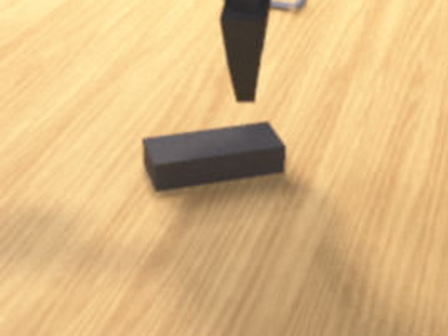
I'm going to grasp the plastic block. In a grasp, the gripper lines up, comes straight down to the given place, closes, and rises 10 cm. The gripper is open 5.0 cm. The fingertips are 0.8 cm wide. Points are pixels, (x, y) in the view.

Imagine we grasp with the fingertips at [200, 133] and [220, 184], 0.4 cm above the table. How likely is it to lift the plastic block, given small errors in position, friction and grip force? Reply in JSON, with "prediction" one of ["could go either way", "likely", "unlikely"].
{"prediction": "likely"}
